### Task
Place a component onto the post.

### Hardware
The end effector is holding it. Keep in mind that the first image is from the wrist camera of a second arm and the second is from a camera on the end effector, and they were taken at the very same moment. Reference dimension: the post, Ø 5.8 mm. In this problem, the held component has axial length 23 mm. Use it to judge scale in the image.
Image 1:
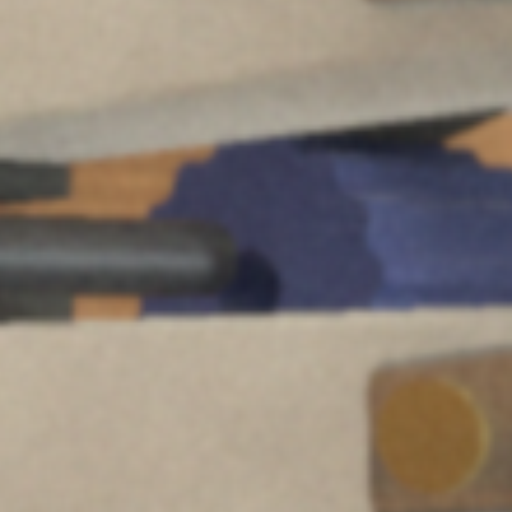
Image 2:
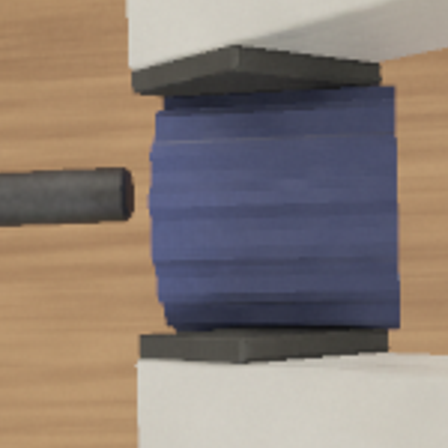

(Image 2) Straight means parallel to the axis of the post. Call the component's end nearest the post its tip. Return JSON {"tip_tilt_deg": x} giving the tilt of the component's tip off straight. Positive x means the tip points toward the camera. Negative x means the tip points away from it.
{"tip_tilt_deg": -2}

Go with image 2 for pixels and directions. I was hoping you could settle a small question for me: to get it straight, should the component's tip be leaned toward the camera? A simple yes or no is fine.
Yes

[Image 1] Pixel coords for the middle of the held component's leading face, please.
(248, 289)

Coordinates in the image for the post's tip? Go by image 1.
(211, 258)

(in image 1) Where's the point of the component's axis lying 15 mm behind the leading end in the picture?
(376, 291)

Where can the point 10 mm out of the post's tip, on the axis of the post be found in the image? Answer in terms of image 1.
(296, 260)

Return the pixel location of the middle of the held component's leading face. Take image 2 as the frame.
(172, 214)

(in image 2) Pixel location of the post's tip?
(130, 194)

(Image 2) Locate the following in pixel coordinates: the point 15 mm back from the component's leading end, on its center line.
(319, 209)

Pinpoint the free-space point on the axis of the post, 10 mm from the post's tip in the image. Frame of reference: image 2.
(226, 190)

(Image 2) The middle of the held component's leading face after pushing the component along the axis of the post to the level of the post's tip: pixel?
(131, 216)

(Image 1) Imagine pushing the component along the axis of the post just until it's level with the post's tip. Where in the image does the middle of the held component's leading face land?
(210, 289)
